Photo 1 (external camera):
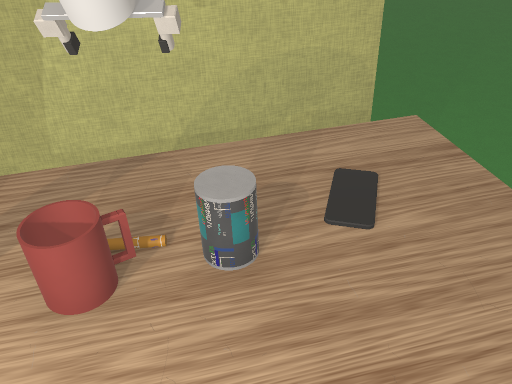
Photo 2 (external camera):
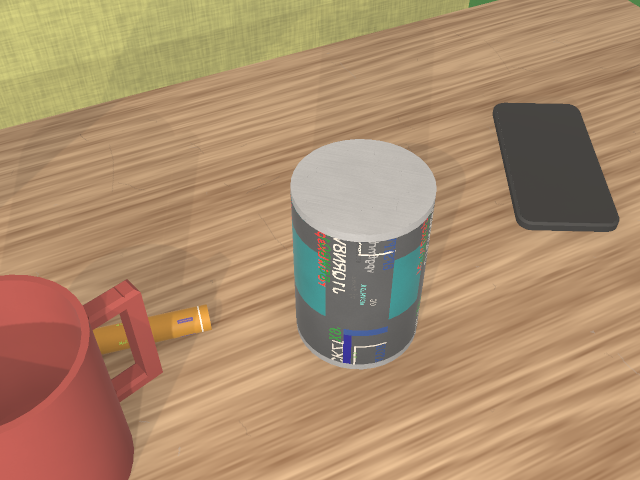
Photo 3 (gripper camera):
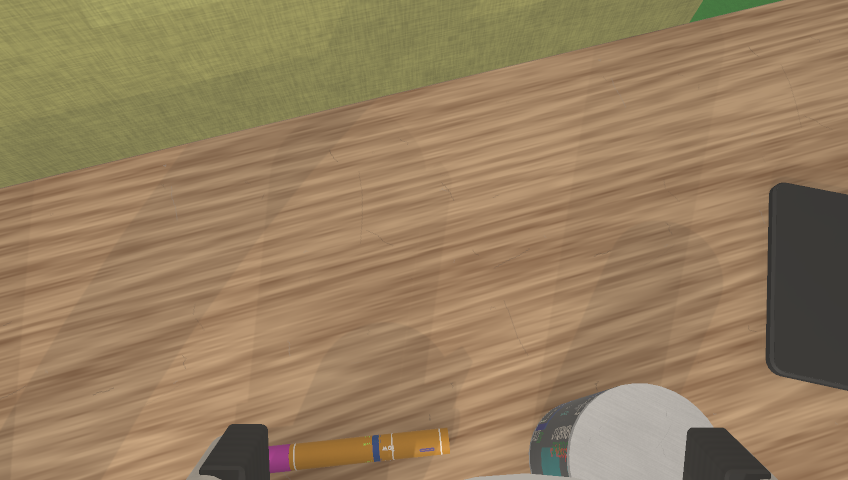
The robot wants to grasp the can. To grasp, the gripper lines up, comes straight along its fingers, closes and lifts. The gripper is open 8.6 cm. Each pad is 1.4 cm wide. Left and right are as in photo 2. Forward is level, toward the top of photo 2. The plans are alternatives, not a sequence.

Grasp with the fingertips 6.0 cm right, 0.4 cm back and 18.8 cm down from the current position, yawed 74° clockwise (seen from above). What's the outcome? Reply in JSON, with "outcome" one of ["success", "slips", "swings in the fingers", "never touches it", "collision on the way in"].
{"outcome": "slips"}

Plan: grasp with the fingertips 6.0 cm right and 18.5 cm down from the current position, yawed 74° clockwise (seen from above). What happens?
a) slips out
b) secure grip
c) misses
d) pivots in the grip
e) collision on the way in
a

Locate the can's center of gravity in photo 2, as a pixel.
(359, 257)

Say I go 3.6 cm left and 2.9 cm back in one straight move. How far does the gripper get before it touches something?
All the way

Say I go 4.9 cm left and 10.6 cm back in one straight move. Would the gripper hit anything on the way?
No.

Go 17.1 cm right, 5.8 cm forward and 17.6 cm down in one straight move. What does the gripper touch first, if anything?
The can
